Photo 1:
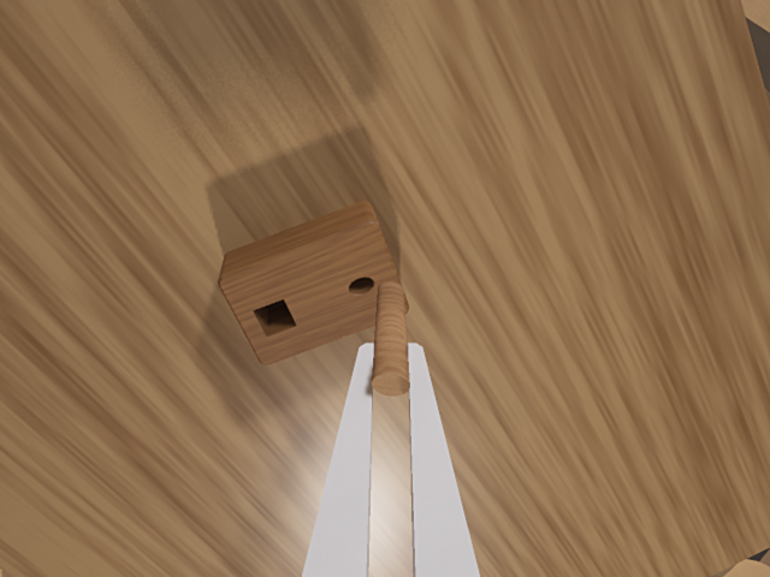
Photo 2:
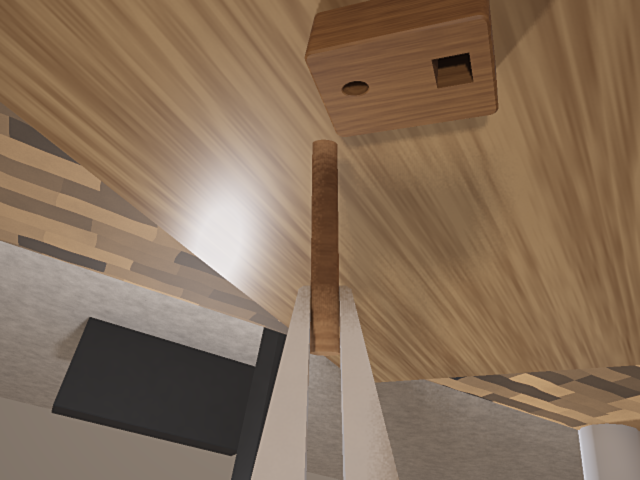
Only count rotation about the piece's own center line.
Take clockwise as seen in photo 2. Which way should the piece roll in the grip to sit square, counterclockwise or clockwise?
Counterclockwise
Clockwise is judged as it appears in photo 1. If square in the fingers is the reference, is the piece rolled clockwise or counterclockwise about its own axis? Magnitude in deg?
7° clockwise
